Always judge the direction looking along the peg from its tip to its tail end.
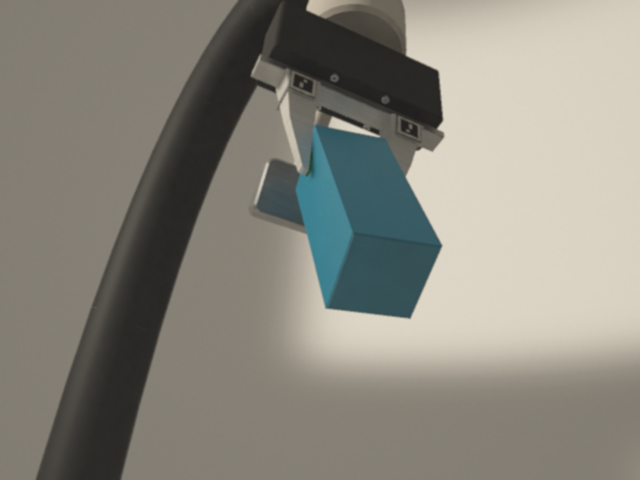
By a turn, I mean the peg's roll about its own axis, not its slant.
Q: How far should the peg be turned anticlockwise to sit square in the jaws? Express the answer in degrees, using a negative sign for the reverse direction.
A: -9
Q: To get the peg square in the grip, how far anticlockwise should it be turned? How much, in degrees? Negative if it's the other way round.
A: -9
